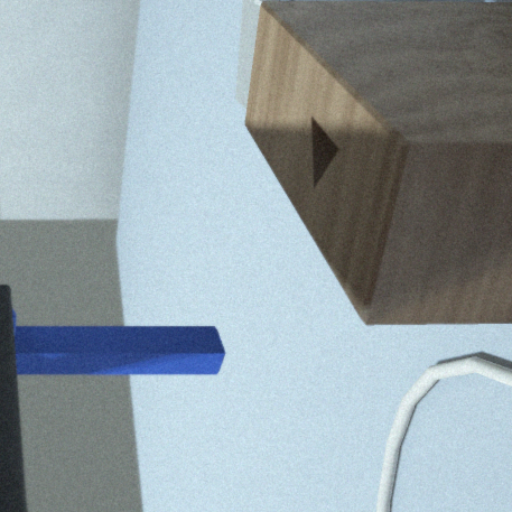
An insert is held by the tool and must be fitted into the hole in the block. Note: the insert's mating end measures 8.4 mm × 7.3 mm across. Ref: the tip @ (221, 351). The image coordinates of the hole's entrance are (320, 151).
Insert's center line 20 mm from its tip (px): (108, 351)
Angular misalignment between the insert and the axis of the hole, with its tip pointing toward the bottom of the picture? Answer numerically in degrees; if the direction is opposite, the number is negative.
0
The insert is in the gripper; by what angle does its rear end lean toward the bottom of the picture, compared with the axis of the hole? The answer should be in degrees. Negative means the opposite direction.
0
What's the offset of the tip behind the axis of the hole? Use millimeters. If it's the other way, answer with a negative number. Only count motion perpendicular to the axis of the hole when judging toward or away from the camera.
40.3
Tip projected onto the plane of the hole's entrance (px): (247, 350)
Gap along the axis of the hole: 4.8 mm
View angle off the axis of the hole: 68 degrees
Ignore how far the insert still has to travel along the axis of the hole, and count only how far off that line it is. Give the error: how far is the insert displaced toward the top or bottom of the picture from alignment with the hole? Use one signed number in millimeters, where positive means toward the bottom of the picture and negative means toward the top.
+29.4 mm
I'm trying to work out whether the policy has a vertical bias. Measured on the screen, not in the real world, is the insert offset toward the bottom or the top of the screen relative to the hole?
Bottom
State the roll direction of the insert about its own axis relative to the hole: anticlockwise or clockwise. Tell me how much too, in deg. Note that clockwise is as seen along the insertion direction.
9 degrees anticlockwise
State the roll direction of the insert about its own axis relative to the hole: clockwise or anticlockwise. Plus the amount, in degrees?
9 degrees anticlockwise
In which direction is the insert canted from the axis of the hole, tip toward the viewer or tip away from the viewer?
Toward
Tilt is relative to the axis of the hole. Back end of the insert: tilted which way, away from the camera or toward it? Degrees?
Away from the camera, 2°
